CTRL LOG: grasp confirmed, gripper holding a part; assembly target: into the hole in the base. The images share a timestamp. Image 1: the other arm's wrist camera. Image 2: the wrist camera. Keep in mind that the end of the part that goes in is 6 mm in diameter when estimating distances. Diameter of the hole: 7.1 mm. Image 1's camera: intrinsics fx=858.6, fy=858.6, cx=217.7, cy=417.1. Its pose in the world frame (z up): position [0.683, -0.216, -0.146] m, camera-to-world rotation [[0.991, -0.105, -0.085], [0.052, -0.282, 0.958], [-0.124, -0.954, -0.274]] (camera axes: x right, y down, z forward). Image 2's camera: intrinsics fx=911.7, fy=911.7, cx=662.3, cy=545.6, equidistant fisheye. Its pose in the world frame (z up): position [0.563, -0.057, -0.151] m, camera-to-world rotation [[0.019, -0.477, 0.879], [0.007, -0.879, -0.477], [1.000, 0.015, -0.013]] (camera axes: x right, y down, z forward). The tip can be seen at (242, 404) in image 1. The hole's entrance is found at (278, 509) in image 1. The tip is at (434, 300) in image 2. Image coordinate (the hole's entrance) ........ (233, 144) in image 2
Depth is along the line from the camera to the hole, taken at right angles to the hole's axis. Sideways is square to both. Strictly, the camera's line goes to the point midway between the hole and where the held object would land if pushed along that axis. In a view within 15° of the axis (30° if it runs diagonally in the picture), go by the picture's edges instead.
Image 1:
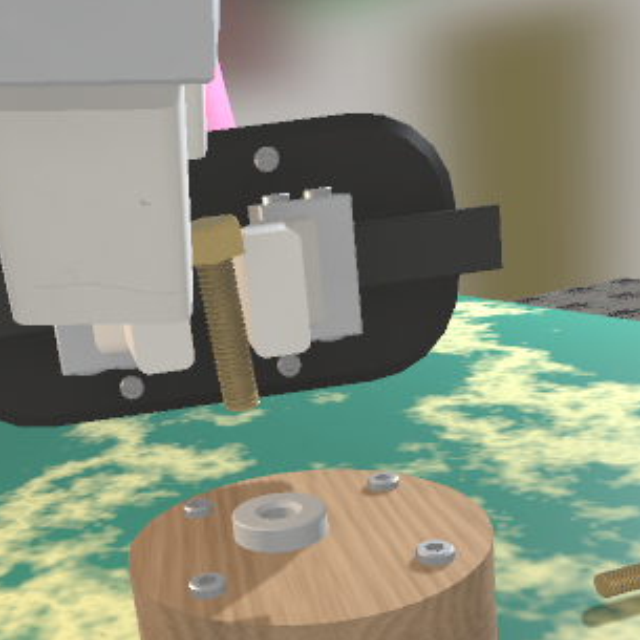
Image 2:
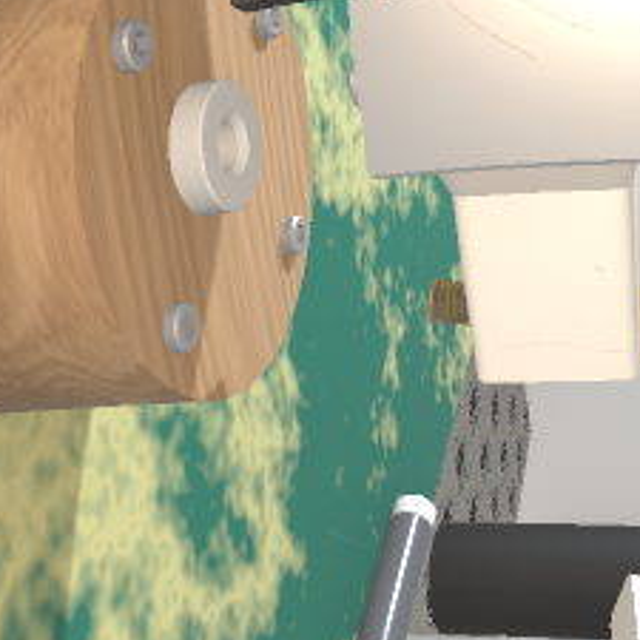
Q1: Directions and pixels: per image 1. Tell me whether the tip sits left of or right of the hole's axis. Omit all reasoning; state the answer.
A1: Left

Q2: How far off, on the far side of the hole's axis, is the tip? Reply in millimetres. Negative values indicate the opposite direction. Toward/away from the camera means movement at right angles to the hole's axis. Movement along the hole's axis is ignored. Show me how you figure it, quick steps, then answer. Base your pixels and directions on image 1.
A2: Image 1: tip at (242, 404), hole at (278, 509)
Image 2: tip at (434, 300), hole at (233, 144)
Let g be the gap along the axis, d the offset away from image 1's camera, and s the offset to the right in image 1
s ≈ -4.2 mm
In image 1 it looks 17.3 mm out along the axis: 0.92 g + 0.38 d + 0.01 s = 17.3
In image 2 it looks 22.7 mm across the axis (down is positive): -1.0 d - 0.07 s = 22.7
Solving: g = 28.1 mm, d = -22.4 mm
So: -22.4

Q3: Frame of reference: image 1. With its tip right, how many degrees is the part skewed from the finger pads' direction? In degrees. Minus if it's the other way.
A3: 5

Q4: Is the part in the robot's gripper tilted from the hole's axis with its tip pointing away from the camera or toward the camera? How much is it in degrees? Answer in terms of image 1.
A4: 7° away

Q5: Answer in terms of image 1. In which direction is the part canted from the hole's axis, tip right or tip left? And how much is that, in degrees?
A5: 4° right

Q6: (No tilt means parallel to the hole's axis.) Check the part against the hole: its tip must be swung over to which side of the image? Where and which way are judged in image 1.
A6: Left
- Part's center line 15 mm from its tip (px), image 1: (224, 316)
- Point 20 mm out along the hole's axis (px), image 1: (267, 411)
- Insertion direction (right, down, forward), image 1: [0.12, 0.95, 0.27]
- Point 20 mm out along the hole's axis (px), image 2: (371, 128)
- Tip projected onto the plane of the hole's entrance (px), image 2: (240, 310)
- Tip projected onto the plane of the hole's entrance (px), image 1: (261, 562)

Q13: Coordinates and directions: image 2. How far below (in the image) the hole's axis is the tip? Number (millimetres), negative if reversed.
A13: 22.8

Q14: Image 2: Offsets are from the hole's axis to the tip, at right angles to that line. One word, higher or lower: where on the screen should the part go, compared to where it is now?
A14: higher
